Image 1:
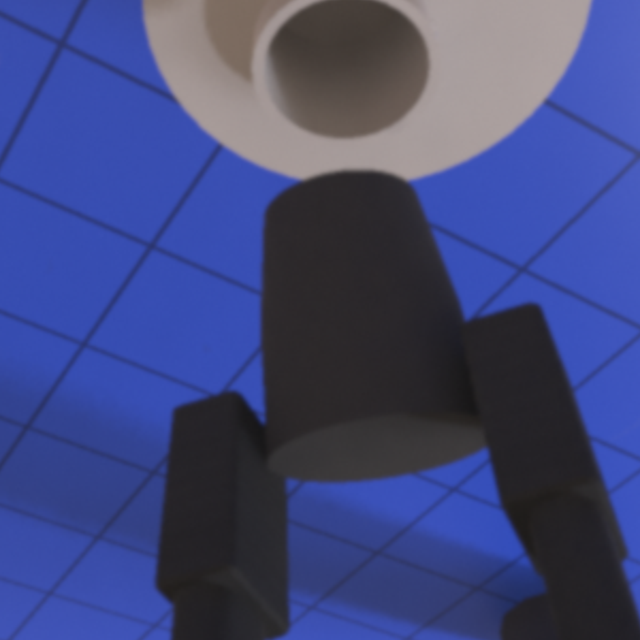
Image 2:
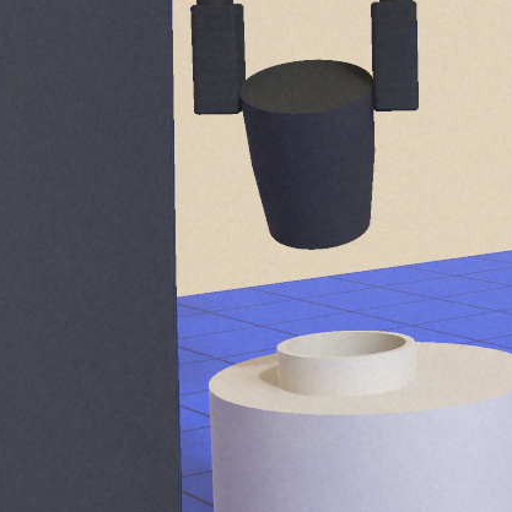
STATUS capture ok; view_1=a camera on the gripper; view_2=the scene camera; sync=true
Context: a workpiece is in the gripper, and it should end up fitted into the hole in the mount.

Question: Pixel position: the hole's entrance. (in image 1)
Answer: (346, 71)

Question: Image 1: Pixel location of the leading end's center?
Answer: (340, 211)

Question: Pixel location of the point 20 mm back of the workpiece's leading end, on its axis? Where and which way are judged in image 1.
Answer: (363, 341)

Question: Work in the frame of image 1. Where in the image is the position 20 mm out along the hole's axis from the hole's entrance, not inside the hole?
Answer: (353, 139)

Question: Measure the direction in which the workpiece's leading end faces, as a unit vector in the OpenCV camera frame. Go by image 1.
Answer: [-0.10, -0.81, 0.57]

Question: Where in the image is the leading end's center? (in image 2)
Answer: (319, 224)

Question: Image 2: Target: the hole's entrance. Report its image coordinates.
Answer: (346, 343)

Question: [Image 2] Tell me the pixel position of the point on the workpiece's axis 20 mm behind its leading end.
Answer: (312, 145)

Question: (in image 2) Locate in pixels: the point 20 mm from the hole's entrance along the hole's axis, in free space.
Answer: (343, 258)

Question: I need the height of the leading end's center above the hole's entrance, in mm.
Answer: 28.7

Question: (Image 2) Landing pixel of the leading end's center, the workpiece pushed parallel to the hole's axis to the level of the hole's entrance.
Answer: (324, 349)

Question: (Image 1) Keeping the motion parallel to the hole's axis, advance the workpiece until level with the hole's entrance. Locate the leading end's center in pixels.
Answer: (332, 105)

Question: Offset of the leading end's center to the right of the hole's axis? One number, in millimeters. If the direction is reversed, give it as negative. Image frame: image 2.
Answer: -5.0

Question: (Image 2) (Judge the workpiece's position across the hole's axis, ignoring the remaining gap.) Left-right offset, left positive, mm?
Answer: 5.0 mm

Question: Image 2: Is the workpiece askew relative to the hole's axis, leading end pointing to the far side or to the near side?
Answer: Far side

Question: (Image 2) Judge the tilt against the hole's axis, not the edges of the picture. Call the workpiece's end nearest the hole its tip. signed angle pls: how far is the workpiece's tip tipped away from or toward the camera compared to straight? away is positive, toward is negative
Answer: +21°

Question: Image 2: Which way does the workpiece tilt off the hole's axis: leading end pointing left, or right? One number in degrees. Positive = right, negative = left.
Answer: 3

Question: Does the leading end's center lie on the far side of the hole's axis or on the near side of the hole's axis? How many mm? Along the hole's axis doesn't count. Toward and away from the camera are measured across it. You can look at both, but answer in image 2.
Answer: 5.2 mm to the near side

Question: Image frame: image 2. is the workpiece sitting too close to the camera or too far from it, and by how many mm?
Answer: too close to the camera, 5.2 mm

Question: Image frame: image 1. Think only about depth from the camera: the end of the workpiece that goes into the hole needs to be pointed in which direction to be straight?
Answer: Away from the camera
